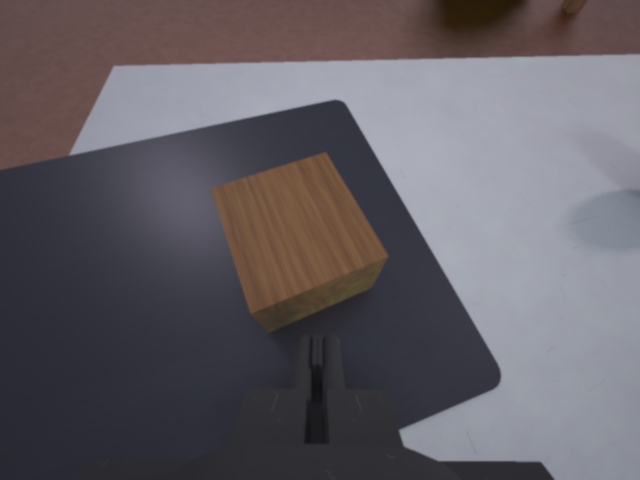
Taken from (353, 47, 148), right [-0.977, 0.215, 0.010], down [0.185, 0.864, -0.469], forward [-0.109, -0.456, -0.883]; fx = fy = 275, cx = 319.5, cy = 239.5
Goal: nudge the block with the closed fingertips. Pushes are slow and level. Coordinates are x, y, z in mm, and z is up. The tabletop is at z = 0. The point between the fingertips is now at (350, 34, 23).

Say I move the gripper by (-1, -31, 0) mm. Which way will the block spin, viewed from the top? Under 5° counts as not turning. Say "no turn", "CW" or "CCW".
no turn

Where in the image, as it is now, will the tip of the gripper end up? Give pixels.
(306, 282)

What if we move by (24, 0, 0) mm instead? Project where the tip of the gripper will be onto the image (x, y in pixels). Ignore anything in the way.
(262, 362)

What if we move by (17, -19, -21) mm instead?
(276, 324)
